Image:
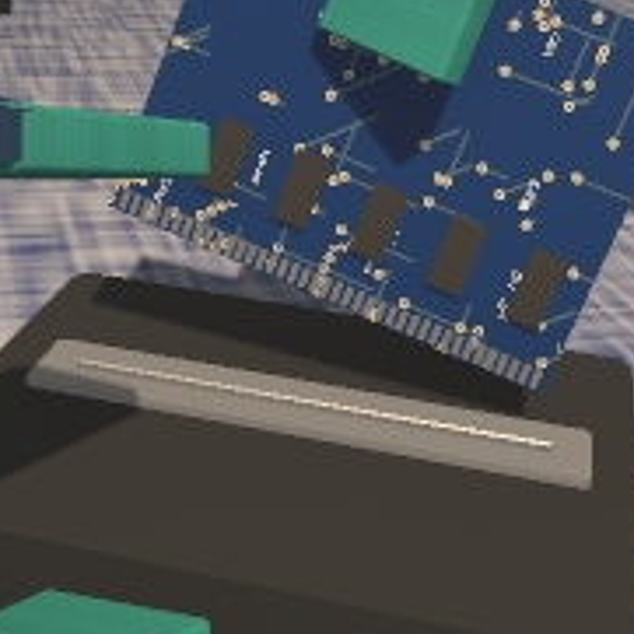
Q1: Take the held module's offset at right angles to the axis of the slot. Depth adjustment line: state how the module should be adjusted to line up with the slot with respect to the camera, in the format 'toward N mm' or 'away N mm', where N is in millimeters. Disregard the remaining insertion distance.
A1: toward 8.2 mm
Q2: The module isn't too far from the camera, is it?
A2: Yes, it is.
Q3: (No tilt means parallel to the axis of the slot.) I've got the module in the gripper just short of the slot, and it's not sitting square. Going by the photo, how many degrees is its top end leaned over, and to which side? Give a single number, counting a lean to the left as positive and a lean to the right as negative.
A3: -17°
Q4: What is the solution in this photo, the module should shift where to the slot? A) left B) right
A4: A
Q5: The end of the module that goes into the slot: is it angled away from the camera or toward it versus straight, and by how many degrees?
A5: Toward the camera, 9°
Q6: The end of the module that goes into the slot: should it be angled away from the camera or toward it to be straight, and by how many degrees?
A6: Away from the camera, 9°
